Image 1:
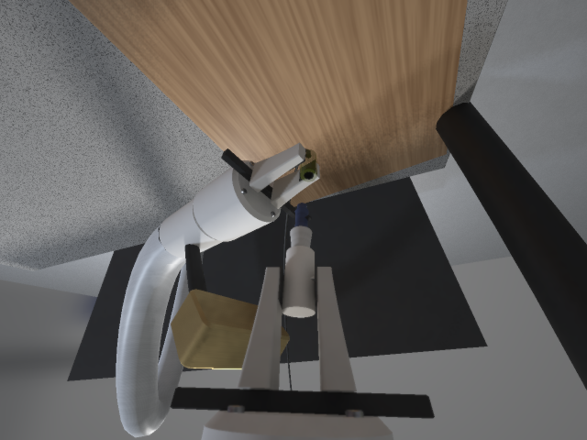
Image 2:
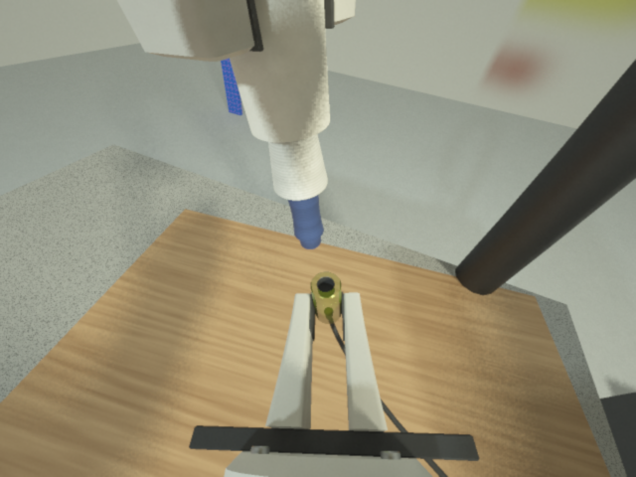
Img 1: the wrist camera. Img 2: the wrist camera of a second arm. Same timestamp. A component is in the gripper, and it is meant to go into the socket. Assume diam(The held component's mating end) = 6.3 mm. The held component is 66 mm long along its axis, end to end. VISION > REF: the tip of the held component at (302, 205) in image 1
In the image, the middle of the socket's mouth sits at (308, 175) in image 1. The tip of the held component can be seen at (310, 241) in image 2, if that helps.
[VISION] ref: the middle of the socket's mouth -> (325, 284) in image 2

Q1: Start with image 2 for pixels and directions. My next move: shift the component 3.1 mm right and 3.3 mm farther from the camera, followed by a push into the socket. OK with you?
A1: Yes. It's already straight, so go ahead.
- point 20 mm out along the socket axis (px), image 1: (309, 195)
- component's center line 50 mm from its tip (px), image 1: (299, 279)
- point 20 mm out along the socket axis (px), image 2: (322, 252)
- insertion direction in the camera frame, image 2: [0.08, 0.67, 0.74]
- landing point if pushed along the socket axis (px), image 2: (318, 292)
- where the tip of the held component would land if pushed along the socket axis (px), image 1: (302, 175)
